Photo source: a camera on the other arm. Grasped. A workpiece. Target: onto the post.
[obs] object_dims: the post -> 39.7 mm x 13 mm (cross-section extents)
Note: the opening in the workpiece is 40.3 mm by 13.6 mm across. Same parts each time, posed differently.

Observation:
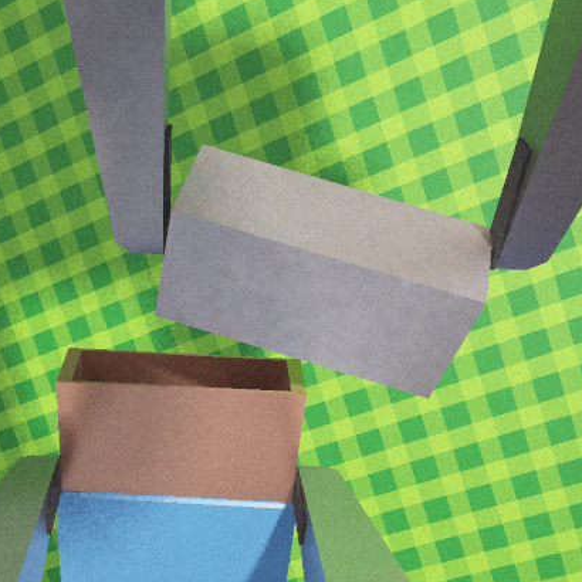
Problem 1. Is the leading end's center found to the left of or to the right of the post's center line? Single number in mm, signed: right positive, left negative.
18.1
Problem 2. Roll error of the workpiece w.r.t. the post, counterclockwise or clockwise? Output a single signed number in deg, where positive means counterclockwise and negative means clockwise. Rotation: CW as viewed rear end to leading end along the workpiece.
-11
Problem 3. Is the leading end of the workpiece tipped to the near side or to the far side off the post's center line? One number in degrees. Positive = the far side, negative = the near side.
20
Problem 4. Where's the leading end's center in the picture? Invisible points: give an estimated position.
(299, 322)
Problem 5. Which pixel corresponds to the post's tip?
(182, 370)
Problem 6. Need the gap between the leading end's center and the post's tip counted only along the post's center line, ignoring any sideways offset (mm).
9.2 mm

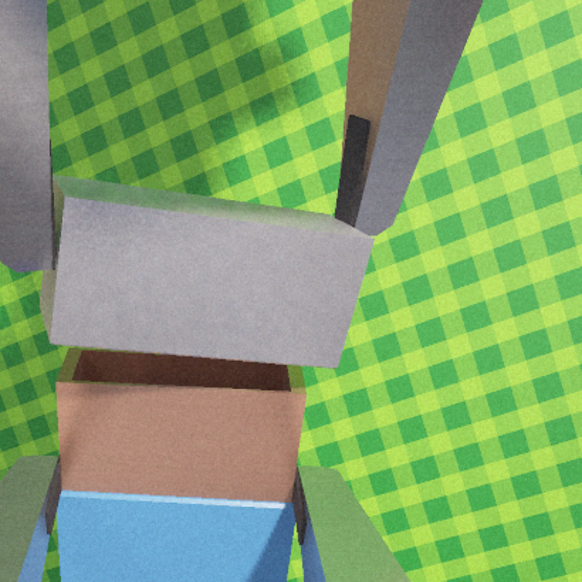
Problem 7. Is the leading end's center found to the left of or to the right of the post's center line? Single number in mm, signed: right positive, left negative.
0.5
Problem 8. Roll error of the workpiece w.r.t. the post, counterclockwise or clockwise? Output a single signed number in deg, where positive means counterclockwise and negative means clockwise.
16
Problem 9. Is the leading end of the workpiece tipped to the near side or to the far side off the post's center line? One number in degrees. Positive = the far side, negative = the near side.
-6
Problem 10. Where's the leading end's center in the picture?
(186, 338)
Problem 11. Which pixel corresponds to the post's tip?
(182, 370)
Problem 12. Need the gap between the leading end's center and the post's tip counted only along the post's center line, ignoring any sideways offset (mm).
8.6 mm

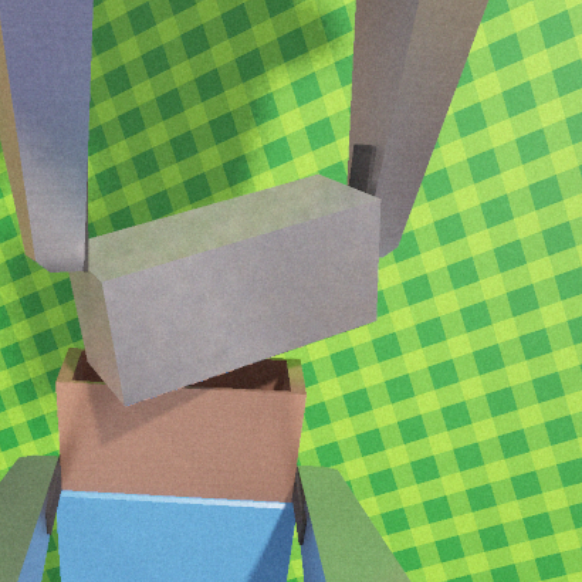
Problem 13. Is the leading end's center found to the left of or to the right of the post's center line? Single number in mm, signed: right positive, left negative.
7.6
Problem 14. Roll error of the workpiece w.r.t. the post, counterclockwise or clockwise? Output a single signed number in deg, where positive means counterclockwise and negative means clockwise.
27
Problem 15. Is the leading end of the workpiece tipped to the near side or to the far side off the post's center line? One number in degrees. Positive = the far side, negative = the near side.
3
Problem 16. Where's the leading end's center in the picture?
(231, 343)
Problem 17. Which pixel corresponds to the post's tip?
(182, 370)
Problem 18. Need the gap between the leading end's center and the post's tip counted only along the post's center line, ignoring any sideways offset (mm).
5.7 mm

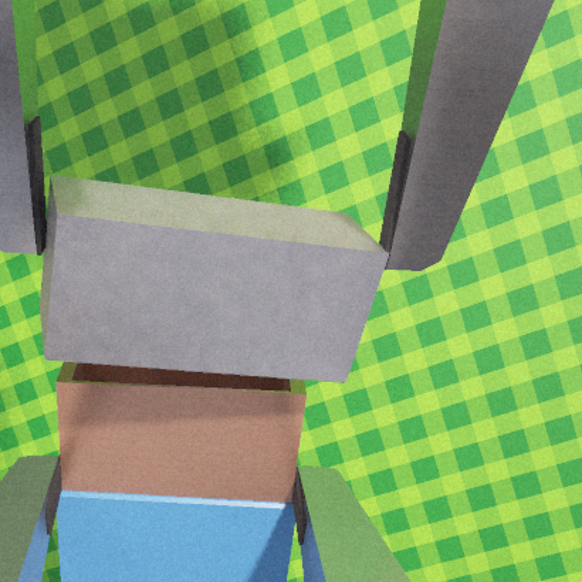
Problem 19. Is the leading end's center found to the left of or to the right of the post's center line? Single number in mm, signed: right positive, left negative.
1.1
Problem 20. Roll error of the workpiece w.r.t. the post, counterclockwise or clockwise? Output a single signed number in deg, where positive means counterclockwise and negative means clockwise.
13
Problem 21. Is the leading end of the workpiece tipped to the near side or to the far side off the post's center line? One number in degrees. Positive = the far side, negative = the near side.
0
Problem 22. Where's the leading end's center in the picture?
(190, 346)
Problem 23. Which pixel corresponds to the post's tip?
(182, 370)
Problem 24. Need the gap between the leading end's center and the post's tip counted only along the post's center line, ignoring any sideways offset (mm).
9.5 mm

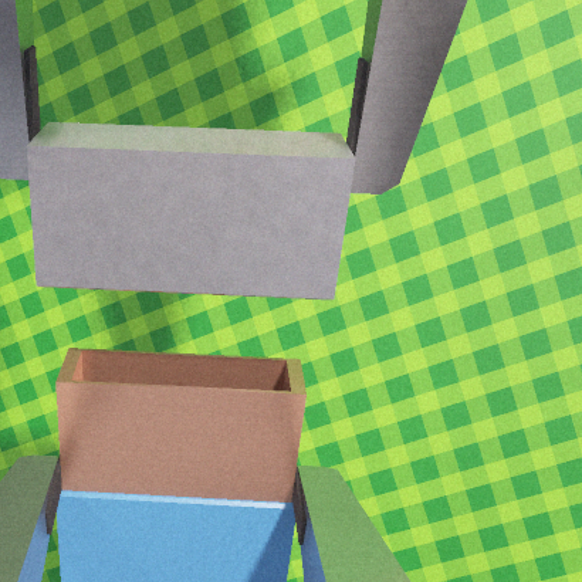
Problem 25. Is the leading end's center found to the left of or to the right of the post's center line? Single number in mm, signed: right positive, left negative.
0.0
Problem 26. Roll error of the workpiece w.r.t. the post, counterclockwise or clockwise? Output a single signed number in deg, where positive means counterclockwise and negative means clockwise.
0
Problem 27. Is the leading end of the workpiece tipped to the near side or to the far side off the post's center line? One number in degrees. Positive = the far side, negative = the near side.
0
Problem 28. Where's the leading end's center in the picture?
(186, 274)
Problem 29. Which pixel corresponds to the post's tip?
(182, 370)
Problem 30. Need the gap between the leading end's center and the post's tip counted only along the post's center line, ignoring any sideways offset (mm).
16.0 mm

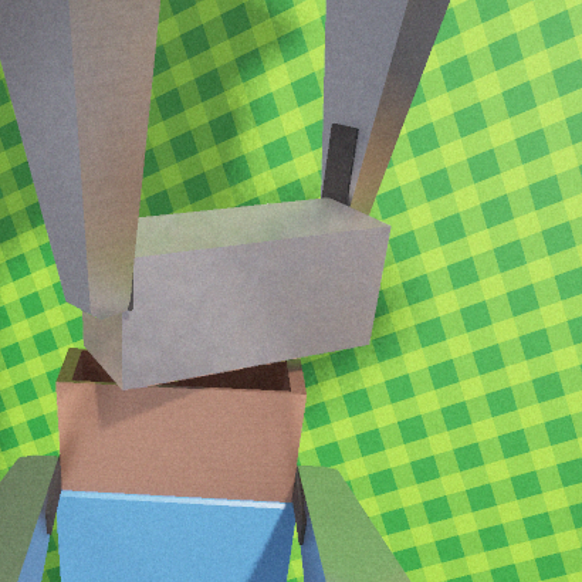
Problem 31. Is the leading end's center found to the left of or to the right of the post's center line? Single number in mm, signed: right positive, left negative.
7.2
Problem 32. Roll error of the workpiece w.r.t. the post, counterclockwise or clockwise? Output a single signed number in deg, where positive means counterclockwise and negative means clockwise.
28
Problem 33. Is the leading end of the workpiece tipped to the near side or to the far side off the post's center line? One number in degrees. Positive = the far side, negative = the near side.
0
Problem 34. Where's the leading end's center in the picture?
(227, 346)
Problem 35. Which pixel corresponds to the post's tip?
(182, 370)
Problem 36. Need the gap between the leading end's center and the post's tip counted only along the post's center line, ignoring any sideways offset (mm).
4.6 mm

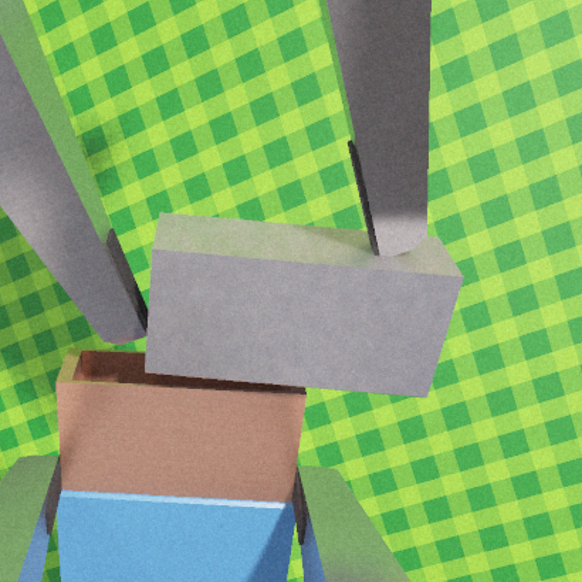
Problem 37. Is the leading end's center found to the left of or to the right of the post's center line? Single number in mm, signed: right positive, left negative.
16.0
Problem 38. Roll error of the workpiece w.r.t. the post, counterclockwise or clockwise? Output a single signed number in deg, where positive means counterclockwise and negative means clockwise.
0
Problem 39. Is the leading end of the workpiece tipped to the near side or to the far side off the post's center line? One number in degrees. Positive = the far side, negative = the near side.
1
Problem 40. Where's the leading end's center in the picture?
(282, 361)
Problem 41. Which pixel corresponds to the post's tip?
(182, 370)
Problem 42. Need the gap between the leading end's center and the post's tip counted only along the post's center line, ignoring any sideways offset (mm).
2.9 mm
